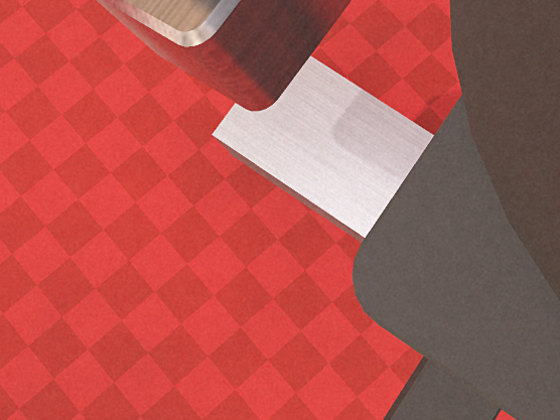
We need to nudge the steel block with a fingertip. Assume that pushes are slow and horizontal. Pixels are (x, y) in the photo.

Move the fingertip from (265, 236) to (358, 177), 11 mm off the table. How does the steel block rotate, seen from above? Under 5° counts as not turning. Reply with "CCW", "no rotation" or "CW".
CCW
